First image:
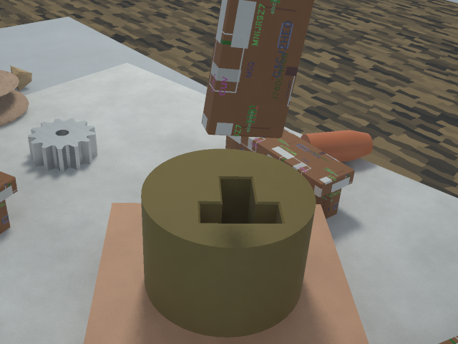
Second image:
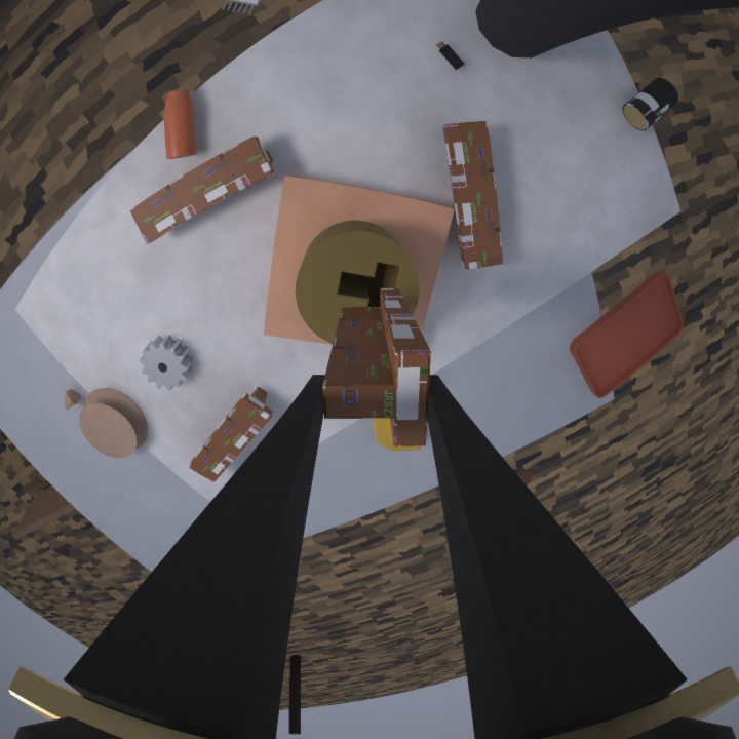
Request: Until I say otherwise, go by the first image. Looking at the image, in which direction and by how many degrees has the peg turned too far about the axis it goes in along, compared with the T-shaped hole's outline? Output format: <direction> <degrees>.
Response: counterclockwise 11.8
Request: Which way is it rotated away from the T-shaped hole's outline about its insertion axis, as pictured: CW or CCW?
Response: CCW
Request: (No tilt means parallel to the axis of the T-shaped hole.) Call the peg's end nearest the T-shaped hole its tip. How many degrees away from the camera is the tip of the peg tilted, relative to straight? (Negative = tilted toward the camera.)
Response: -5.8°
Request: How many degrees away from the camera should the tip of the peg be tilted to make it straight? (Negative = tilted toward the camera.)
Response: 5.8°
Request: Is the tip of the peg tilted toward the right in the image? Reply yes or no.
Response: no
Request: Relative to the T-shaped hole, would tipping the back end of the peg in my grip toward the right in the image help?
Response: No
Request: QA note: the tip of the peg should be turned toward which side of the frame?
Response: Right
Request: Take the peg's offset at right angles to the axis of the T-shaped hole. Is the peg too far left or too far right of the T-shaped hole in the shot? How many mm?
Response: Left, 4.8 mm
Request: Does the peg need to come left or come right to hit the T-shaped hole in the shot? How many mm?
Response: Right, 4.8 mm
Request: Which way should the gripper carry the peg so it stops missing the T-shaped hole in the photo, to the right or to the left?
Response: It should carry it to the right.
